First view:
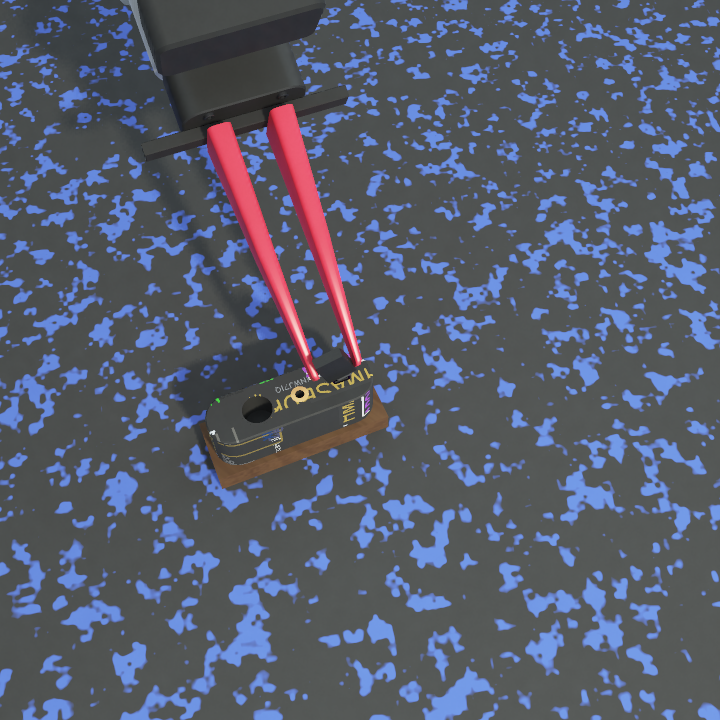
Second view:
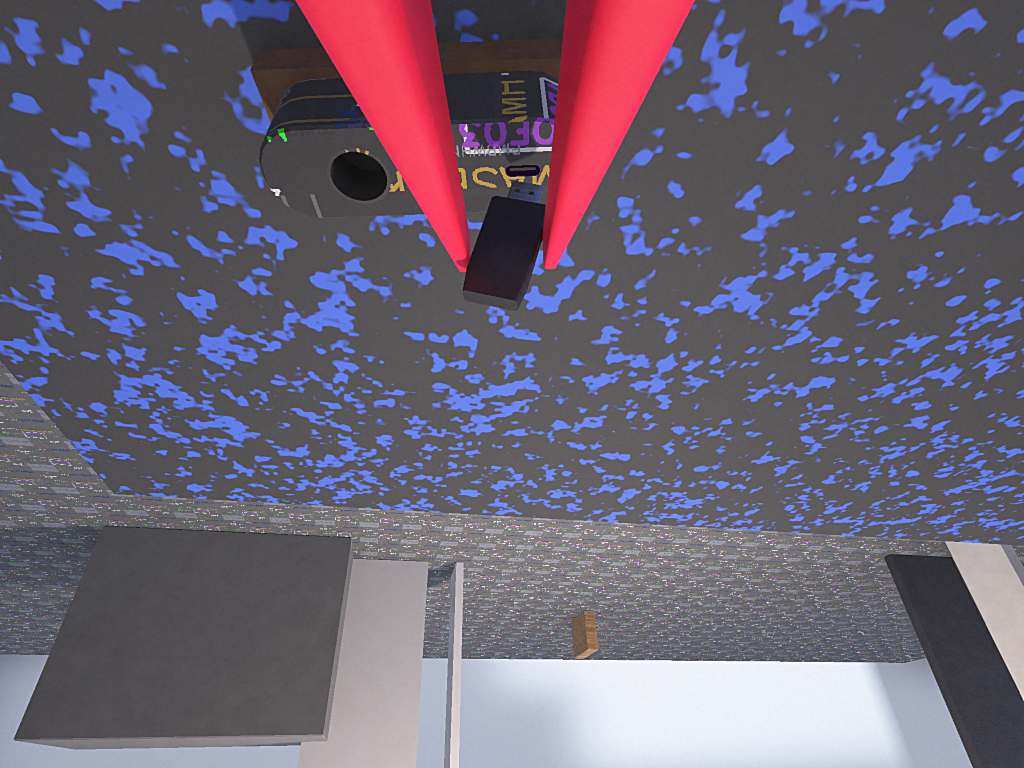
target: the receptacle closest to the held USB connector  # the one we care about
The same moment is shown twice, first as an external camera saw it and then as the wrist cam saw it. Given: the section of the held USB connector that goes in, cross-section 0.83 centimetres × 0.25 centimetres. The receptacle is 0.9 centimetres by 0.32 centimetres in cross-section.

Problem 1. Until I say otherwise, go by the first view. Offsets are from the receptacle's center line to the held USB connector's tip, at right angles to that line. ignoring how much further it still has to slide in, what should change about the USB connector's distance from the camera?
make it farther
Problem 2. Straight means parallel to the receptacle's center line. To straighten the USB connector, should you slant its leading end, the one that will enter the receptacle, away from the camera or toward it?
toward
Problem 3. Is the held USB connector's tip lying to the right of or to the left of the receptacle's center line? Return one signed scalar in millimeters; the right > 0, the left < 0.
1.5
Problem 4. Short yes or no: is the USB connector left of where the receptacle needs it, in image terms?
No
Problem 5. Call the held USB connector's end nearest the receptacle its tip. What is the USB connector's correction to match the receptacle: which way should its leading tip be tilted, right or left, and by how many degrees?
Left, 11.7 degrees
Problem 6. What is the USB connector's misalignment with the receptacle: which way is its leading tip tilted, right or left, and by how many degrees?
Right, 11.7 degrees
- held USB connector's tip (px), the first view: (344, 375)
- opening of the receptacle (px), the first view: (341, 379)
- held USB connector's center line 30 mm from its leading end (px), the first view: (329, 361)
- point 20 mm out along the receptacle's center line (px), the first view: (340, 357)
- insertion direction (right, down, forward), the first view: [0.01, 0.52, 0.85]
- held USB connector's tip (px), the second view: (527, 185)
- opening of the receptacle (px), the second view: (522, 170)
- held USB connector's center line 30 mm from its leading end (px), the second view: (496, 282)
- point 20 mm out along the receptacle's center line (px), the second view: (525, 220)
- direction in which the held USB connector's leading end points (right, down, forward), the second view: [0.26, -0.89, 0.38]
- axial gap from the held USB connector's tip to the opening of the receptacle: 4.6 mm
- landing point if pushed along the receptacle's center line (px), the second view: (526, 174)
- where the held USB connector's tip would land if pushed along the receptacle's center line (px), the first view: (344, 380)
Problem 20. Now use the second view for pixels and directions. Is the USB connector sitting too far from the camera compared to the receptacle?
Yes
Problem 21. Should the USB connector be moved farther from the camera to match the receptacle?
No
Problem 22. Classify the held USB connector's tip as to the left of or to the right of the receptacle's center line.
right
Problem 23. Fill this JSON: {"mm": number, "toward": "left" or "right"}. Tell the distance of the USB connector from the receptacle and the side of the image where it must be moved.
{"mm": 1.0, "toward": "left"}
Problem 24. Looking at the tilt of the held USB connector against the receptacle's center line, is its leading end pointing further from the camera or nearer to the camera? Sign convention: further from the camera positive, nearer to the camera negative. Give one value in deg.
-11.7
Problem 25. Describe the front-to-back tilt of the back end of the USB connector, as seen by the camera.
Leaning away from the camera
